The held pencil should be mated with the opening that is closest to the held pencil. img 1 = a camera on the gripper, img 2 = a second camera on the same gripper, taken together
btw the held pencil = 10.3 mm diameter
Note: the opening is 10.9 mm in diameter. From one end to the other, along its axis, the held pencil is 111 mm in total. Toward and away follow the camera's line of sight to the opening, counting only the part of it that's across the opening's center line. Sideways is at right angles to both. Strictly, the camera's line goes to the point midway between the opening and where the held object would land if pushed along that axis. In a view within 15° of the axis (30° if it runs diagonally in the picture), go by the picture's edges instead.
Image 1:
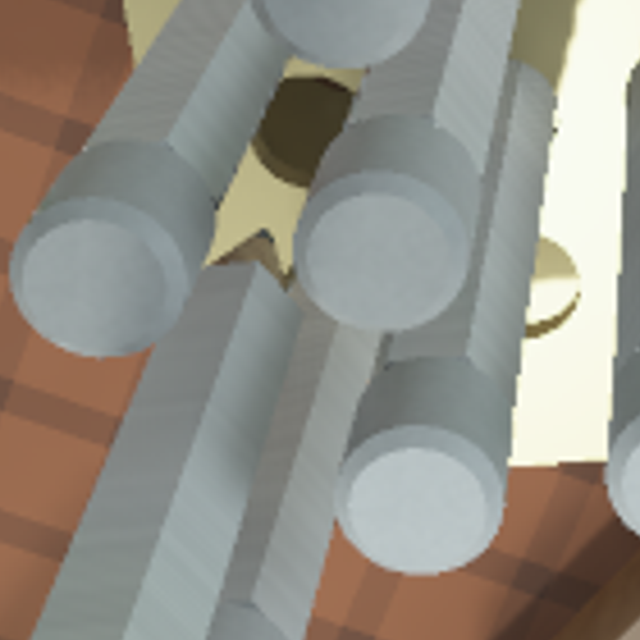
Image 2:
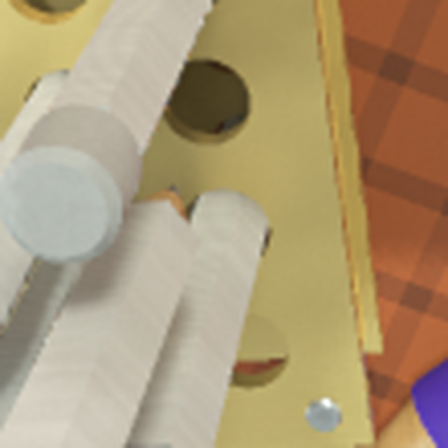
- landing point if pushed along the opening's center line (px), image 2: (205, 108)
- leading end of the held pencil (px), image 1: (264, 234)
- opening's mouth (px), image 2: (205, 102)
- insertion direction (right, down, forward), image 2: [-0.01, -0.27, 0.96]
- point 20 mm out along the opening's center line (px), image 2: (178, 170)
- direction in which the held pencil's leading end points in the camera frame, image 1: [-0.03, -0.36, 0.93]
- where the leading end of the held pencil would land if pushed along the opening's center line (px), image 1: (310, 124)
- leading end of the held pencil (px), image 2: (173, 190)
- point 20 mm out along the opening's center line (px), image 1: (272, 223)
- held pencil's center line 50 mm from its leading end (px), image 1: (126, 614)
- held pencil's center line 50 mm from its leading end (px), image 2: (70, 425)
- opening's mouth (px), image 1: (310, 132)
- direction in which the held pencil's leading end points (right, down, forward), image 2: [0.00, -0.24, 0.97]
